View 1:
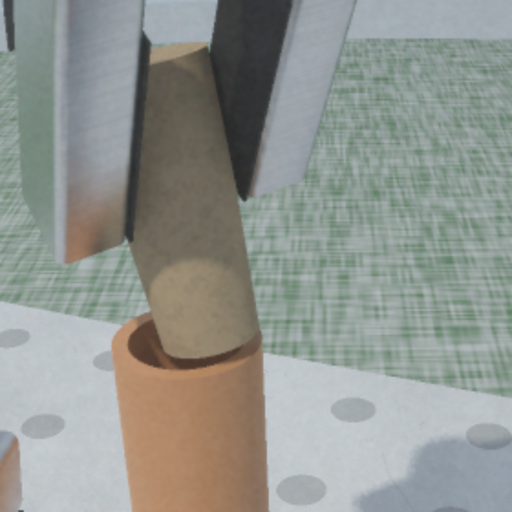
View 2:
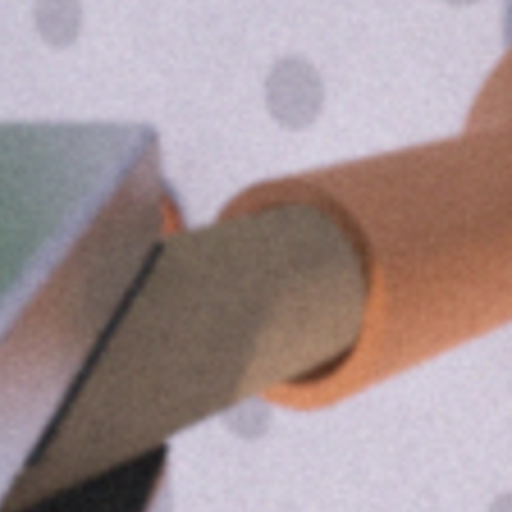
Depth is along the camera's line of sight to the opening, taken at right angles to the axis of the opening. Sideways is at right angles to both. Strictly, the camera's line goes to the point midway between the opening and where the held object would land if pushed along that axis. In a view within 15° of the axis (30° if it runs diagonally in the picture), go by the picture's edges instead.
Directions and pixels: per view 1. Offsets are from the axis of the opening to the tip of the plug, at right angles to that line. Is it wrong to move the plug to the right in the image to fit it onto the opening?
Yes
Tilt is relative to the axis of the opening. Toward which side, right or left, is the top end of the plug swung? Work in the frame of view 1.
left
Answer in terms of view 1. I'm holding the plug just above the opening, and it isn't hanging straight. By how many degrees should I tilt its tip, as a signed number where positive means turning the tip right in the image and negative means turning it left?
-9°
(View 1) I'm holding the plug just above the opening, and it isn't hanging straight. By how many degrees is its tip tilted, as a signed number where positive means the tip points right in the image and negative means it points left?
9°
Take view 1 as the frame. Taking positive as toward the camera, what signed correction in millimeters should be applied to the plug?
-2.5 mm
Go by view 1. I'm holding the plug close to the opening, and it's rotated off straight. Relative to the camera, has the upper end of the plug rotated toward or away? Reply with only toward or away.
away
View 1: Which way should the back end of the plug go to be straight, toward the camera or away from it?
Toward the camera, by 7°.
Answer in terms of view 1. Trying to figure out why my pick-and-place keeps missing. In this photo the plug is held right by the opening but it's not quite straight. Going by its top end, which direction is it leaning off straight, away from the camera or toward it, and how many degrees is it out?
Away from the camera, 7°
